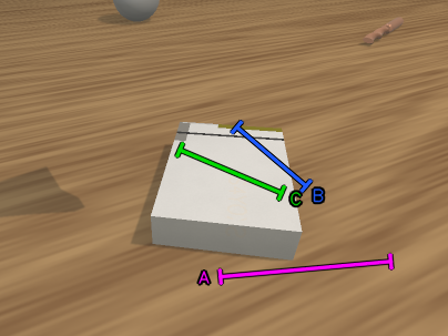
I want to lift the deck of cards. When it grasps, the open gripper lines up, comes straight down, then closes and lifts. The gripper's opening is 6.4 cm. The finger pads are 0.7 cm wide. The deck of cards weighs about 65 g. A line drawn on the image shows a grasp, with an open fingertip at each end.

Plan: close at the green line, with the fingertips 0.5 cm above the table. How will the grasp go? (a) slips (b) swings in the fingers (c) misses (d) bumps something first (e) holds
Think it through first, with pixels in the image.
Open fingertips: (179, 149) and (281, 193)
Way in: a finger hits the deck of cards at (288, 171).
Answer: d
